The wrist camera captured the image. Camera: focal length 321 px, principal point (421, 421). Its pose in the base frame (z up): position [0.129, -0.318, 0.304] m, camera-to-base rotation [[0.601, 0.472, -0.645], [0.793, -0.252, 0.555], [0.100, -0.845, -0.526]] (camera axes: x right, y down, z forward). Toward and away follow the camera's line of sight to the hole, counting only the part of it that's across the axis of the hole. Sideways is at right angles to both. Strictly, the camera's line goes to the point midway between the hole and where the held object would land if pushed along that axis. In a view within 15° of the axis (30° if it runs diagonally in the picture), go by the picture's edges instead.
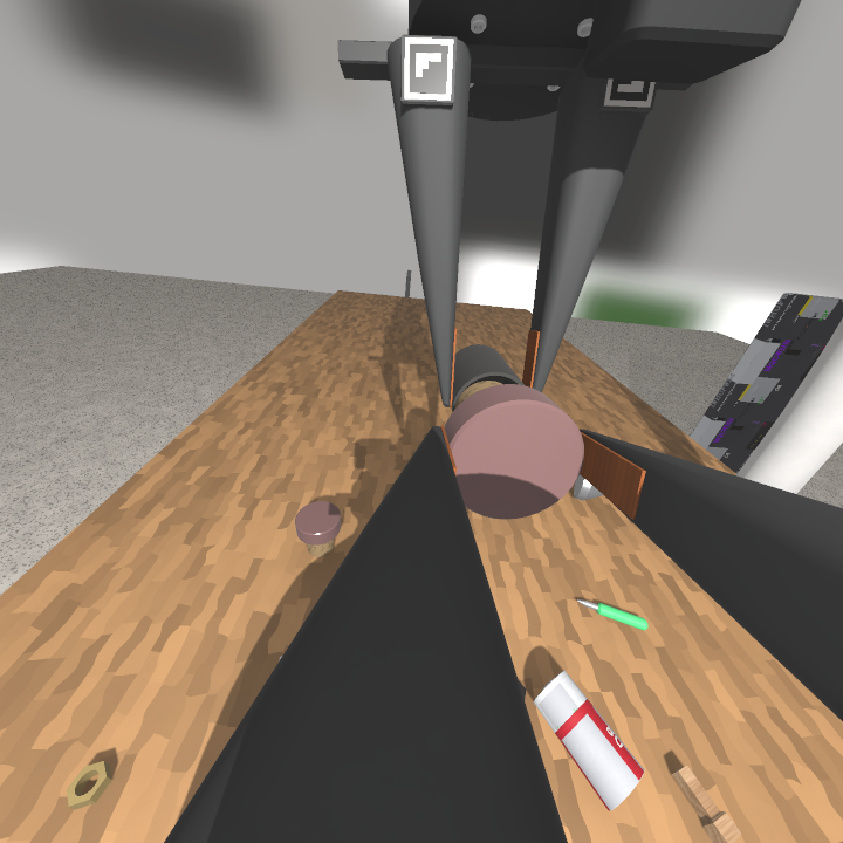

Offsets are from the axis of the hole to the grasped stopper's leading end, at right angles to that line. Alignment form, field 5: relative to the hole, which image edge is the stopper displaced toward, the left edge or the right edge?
Left edge
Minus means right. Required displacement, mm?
-2.5 mm
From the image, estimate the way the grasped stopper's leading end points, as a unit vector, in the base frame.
[-0.79, 0.60, -0.13]
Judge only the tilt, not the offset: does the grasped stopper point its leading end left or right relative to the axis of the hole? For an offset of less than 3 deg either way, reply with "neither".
neither
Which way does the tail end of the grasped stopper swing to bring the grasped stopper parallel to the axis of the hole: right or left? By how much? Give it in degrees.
left, 2.3 deg
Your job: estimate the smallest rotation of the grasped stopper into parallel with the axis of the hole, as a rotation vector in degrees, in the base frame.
[2, 2, -1]
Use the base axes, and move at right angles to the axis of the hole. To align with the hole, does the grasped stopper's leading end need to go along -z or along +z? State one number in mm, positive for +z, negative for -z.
0.0
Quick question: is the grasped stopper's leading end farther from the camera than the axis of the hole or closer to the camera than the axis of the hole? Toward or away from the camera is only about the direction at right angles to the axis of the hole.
closer
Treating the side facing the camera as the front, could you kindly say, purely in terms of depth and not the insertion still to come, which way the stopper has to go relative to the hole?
Toward the back
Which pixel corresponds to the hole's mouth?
(491, 409)
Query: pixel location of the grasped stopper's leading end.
(485, 410)
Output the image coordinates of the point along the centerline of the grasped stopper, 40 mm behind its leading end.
(510, 457)
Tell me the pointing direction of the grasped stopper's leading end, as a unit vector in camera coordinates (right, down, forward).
[-0.02, -0.41, 0.91]
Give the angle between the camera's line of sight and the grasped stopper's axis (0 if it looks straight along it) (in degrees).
25.4 deg
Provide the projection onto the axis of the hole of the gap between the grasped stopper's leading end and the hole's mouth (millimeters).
1.4 mm
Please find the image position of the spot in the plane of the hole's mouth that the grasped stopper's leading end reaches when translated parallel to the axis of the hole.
(485, 409)
